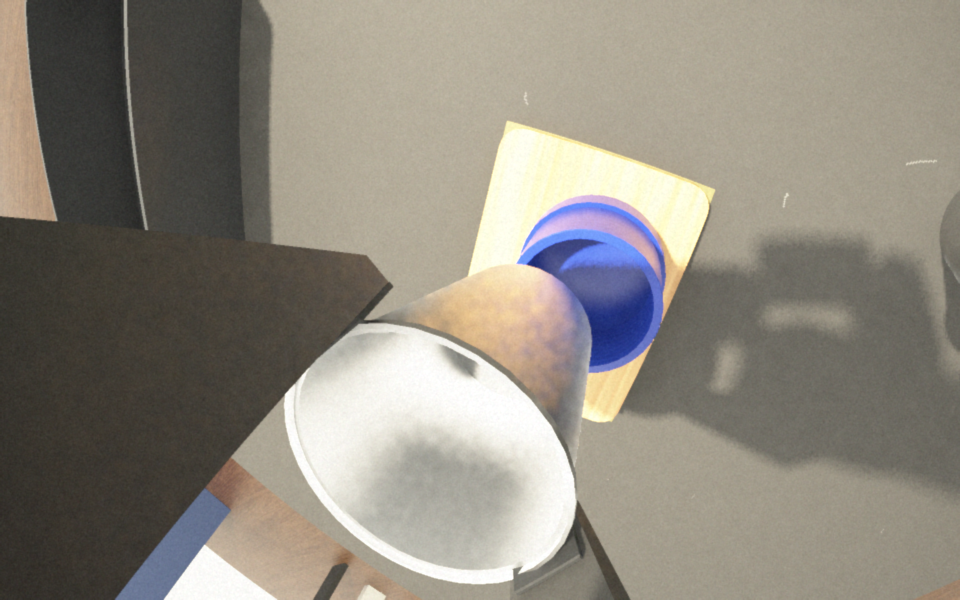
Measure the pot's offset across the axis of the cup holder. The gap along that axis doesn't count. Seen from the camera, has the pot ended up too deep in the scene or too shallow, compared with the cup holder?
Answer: Too deep
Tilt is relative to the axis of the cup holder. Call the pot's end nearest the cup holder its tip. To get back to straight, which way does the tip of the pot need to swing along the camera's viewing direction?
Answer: Toward the camera
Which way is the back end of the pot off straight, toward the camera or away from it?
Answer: Toward the camera, by 4°.
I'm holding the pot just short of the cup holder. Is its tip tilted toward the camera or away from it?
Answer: Away from the camera.
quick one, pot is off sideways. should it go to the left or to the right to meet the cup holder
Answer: to the right
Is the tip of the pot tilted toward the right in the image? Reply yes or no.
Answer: yes
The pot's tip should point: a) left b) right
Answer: a
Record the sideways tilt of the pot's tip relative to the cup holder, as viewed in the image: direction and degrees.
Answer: Right, 5°
